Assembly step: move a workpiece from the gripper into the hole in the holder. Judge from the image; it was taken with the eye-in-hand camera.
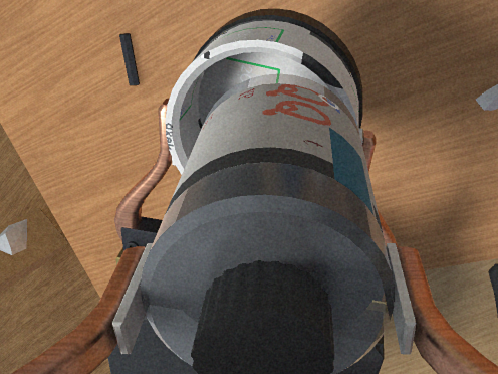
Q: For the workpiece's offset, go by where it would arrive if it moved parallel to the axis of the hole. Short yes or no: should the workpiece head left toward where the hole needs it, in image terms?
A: Yes
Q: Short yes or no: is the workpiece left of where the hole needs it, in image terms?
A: No
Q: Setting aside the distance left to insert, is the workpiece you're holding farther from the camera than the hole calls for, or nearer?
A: Nearer
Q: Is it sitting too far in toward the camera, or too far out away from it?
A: Too far in toward the camera
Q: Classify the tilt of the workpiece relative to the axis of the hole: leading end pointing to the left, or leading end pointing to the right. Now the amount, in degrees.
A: 5.0 degrees left
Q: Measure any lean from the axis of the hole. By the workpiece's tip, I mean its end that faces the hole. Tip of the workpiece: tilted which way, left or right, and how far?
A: 5.0° to the left
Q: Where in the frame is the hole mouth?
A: (261, 140)
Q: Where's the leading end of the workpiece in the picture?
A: (281, 151)
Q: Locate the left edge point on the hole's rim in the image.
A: (179, 110)
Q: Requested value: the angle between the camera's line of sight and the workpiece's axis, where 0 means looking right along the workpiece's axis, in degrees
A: 25.5
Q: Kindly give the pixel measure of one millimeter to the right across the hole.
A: 3.1
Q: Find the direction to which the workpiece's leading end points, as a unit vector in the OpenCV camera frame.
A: [0.01, -0.55, 0.84]
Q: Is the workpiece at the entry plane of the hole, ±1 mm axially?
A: No
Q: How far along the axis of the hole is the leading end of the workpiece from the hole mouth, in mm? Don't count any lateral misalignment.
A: 13.8 mm
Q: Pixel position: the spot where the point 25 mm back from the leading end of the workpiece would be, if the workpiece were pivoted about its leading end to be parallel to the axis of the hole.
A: (268, 193)
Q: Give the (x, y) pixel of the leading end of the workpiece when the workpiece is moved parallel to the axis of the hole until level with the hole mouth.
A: (286, 132)
